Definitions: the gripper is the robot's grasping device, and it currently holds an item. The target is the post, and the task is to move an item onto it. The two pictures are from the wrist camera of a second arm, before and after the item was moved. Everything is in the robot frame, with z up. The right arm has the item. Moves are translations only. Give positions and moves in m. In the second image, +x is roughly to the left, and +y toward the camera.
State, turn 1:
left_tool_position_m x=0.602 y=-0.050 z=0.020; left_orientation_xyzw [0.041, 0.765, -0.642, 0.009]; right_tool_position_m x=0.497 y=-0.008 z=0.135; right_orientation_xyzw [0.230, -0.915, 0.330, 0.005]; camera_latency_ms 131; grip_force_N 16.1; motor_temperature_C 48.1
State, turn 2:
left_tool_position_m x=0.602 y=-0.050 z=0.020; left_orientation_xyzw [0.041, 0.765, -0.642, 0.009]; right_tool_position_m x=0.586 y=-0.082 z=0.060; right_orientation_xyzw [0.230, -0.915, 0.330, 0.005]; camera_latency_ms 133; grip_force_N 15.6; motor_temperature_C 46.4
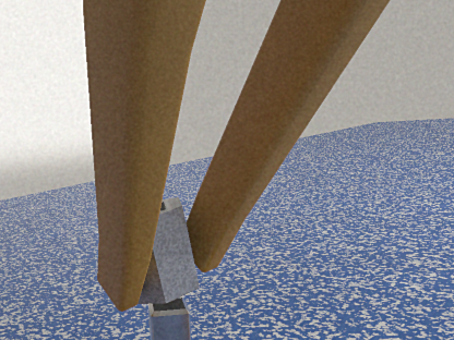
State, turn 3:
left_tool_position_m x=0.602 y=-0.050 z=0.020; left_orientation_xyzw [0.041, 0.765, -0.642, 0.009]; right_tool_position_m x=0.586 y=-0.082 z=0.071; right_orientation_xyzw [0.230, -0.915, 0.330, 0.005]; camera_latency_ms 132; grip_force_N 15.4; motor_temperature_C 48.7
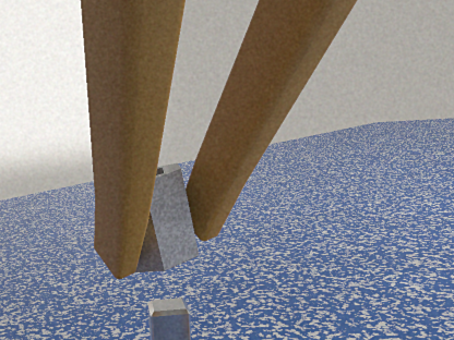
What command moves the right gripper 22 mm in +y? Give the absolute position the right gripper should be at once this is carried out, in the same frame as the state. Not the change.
x=0.586 y=-0.060 z=0.071
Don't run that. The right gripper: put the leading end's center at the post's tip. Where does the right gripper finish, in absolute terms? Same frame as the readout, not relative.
x=0.586 y=-0.073 z=0.058
